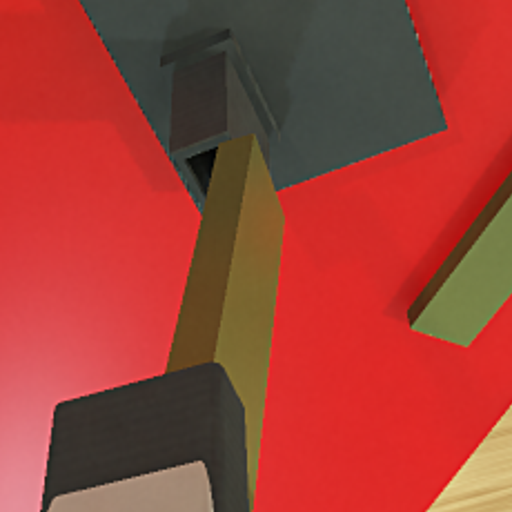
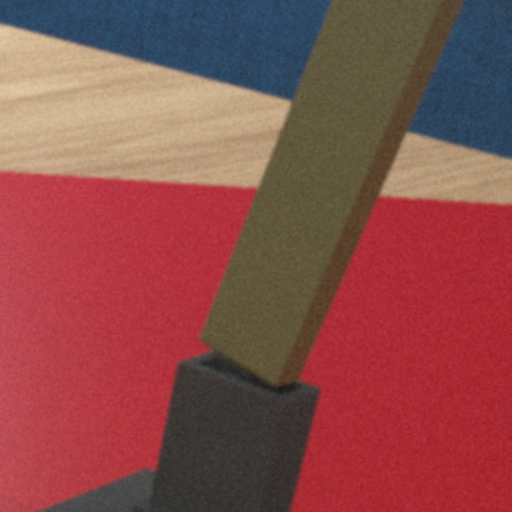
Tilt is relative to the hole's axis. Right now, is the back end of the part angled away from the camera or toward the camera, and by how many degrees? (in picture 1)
Toward the camera, 7 degrees

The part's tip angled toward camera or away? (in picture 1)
away

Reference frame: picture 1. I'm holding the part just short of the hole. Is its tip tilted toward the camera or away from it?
Away from the camera.

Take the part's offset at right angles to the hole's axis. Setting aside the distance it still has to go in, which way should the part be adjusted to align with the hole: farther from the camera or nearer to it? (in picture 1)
Farther

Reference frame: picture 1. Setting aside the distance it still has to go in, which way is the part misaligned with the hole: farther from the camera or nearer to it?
Nearer

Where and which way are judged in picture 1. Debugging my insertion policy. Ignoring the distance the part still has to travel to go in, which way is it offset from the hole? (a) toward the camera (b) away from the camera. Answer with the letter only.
a

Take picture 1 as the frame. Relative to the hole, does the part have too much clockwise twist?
Yes.

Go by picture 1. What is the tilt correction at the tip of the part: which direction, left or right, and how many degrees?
Left, 6°

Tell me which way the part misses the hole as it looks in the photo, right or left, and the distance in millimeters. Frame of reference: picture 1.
Right, 5.5 millimeters

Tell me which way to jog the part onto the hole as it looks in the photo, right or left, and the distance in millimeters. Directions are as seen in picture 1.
Left, 5.5 millimeters
